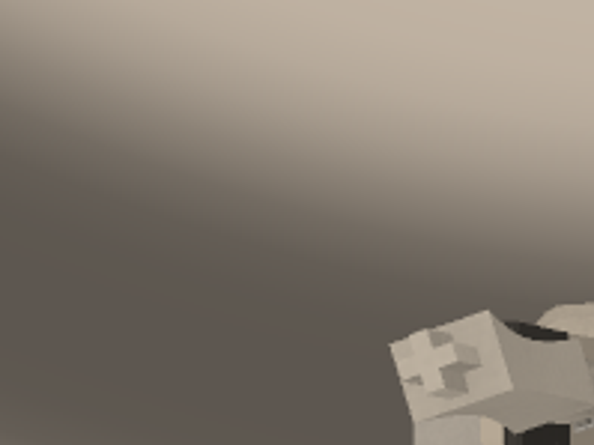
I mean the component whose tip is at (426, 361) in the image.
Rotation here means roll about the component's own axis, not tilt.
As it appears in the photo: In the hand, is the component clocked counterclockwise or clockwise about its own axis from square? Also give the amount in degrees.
17° counterclockwise

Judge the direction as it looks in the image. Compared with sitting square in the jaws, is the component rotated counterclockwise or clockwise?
counterclockwise

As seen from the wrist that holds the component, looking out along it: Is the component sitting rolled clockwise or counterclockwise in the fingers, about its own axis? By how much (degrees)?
17° clockwise

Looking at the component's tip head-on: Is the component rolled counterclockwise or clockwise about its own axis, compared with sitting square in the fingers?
counterclockwise
